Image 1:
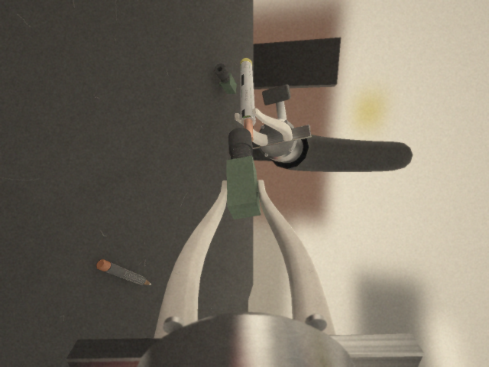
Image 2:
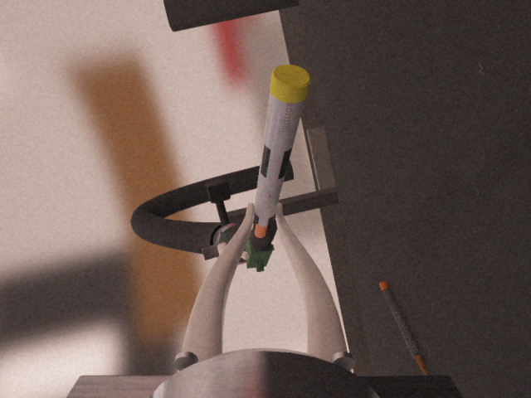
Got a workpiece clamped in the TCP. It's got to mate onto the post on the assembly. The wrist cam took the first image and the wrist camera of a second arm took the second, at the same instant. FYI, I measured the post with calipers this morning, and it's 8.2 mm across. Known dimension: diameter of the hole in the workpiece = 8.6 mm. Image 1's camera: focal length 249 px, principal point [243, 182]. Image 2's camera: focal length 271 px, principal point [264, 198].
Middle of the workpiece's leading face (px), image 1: [239, 136]
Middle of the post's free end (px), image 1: [248, 139]
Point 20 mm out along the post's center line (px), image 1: [249, 156]
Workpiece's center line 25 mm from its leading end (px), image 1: [241, 158]
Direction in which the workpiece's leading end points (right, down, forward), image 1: [-0.05, -0.79, 0.61]
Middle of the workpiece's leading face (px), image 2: [265, 224]
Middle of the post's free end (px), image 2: [260, 232]
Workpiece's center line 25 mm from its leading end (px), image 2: [261, 238]
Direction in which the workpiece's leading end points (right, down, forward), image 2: [0.14, -0.56, -0.82]
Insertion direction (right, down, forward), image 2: [0.10, -0.55, -0.83]
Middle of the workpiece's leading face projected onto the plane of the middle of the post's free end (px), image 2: [266, 222]
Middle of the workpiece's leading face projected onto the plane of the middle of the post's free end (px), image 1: [239, 133]
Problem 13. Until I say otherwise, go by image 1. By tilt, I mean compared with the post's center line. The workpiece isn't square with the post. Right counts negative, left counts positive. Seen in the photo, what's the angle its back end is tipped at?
-2°
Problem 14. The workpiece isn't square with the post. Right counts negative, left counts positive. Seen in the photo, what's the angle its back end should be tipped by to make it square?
2°
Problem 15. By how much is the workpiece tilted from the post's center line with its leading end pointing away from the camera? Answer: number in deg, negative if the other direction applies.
0
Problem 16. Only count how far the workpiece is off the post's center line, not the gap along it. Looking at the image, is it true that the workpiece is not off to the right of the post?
Yes
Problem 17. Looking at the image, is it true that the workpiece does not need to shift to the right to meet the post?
No
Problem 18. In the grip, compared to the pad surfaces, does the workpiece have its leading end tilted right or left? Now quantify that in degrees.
2° left
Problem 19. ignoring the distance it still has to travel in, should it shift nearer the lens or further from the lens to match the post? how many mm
further from the lens, 6.7 mm
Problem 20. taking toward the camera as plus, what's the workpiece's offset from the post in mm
+6.7 mm
